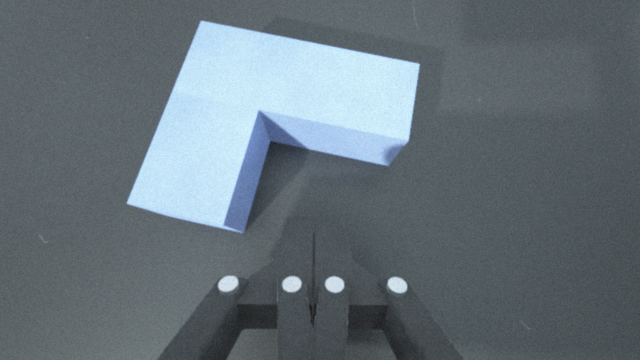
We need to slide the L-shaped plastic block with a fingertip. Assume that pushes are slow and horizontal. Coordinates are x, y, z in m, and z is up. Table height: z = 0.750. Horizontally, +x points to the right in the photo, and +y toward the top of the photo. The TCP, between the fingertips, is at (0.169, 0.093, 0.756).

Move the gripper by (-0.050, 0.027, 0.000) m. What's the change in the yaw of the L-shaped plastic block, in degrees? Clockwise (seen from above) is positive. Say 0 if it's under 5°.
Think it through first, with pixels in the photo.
The push goes from (314, 228) to (177, 152).
In the photo, it goes mostly left.
The center of mass is at (272, 119). Projected to the push's height, it's at (274, 127).
The push's line passes below the center of mass.
Pushing left, below the center of mass, turns it clockwise.
Answer: 47

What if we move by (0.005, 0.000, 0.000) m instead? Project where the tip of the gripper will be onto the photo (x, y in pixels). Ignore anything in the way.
(327, 228)

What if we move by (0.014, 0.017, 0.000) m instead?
(353, 179)

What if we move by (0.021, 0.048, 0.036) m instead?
(396, 32)
